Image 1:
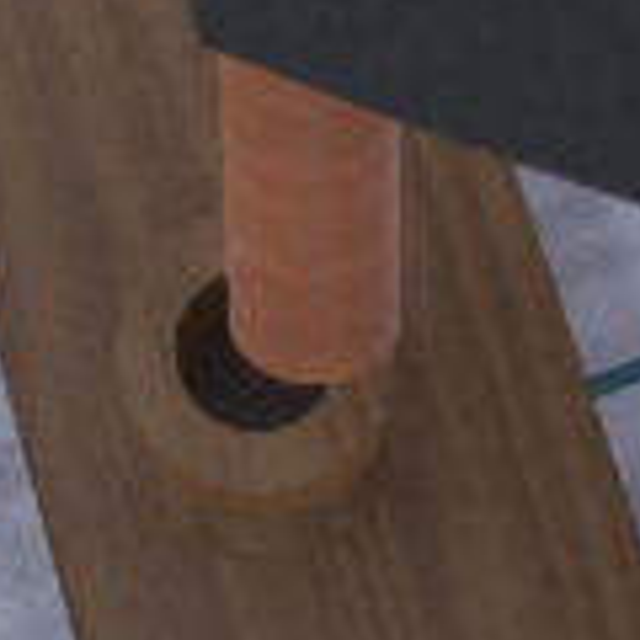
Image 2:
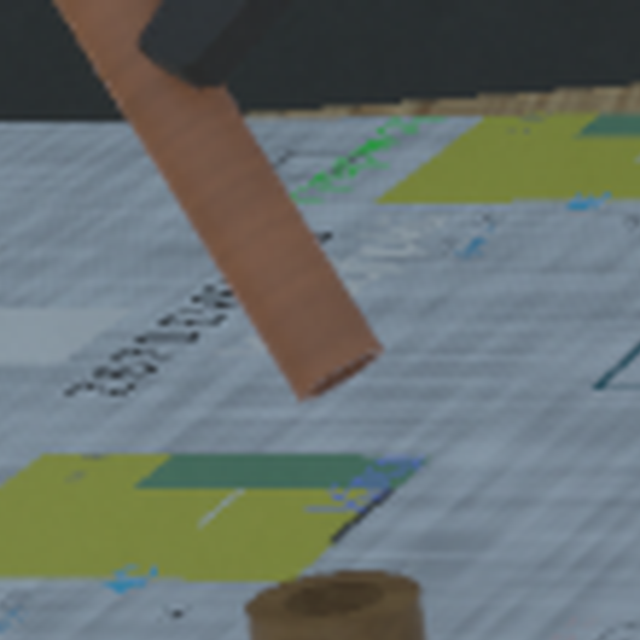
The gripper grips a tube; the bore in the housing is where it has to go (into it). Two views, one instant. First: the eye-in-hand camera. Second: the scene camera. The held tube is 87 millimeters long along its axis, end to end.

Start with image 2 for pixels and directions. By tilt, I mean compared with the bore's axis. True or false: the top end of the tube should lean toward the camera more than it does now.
True

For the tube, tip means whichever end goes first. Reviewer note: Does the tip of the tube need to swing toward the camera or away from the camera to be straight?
The tip needs to swing 25° away from the camera.

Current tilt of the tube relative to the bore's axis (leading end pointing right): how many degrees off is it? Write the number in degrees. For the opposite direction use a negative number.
24

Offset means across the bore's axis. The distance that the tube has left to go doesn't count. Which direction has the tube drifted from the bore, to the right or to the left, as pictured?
It has drifted to the right.

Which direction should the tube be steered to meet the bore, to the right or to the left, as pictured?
It should be steered to the left.

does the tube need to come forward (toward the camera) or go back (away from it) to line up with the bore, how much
forward, 1.8 mm

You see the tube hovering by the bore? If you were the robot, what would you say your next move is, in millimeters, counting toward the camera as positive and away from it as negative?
+1.8 mm
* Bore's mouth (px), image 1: [255, 348]
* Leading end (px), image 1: [314, 318]
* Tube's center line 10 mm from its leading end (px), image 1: [311, 190]
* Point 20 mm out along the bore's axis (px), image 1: [249, 299]
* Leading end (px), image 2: [341, 376]
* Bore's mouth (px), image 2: [333, 598]
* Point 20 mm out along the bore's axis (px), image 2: [307, 397]
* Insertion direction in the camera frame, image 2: [0.10, 0.90, 0.43]
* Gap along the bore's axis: 21.2 mm
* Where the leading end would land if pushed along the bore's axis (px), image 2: [367, 588]
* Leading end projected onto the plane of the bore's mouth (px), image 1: [314, 369]
